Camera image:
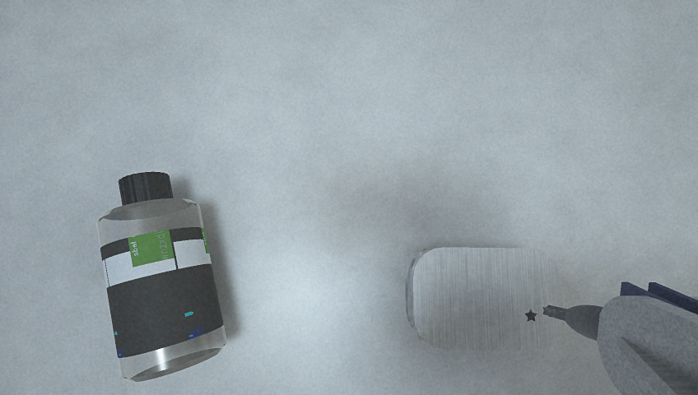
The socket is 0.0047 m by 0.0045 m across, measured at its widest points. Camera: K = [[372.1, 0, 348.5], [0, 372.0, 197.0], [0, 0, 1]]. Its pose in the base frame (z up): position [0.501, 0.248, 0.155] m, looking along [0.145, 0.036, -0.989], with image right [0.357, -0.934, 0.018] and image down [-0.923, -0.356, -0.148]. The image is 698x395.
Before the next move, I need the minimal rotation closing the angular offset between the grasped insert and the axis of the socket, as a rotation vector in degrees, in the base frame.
[-6, -2, 0]

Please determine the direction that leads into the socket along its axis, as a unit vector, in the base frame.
[0.00, 0.00, -1.00]

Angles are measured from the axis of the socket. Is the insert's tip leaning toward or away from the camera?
It's leaning toward the camera.

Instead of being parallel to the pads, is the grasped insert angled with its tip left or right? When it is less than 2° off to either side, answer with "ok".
Left

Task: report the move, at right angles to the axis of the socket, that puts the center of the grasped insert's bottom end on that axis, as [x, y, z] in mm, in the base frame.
[-3.2, -1.4, 0.0]

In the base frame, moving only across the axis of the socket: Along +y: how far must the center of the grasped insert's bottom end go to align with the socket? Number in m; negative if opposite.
-0.001

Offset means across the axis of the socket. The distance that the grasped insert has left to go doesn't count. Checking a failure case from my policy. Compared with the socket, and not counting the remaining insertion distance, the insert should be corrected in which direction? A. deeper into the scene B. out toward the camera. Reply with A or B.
A

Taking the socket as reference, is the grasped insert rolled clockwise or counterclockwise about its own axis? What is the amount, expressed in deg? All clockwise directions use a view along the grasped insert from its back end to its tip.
Clockwise, 20°

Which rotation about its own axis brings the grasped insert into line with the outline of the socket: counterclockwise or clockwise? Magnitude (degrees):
Counterclockwise, 20°

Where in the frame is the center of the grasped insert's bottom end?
[546, 310]

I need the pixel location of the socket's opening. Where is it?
[531, 315]

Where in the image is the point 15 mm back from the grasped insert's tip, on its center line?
[580, 318]

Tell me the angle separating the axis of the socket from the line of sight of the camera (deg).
27°

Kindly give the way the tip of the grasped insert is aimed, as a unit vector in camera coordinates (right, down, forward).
[-0.13, 0.14, 0.98]

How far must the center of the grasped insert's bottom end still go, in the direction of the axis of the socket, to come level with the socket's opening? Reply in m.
0.011 m

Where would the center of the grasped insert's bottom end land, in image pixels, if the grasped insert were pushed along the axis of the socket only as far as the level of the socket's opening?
[529, 305]
